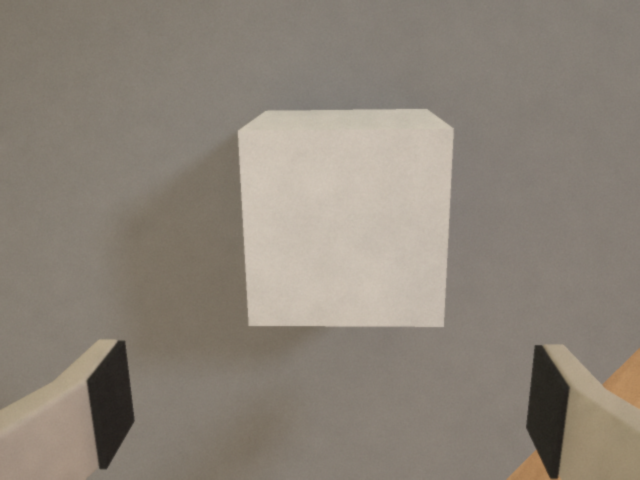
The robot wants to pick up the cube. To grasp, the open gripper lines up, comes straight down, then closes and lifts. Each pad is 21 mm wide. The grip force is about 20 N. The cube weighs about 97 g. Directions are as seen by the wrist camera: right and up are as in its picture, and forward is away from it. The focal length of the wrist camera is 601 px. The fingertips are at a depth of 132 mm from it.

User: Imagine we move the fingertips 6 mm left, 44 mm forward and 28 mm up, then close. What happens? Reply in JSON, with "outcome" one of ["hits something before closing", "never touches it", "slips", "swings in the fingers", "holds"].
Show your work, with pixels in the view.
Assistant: Open fingertips: (158, 253) and (457, 254)
Their height above the table: 15 mm
Way in: clear.
The fingers overlap it by 33 mm from their tips.
Width at the pads: 48 mm
Once gripped, the pads press on it head-on.
Weight: about 97 g
Center of mass: (345, 207), 19 mm horizontally from the middle of where it's gripped
The pads can hold that.
Answer: {"outcome": "holds"}

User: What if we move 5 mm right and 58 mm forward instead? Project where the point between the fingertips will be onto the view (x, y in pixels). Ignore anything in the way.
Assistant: (342, 339)

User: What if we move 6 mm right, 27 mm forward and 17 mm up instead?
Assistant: (347, 294)

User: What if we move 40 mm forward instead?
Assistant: (325, 350)
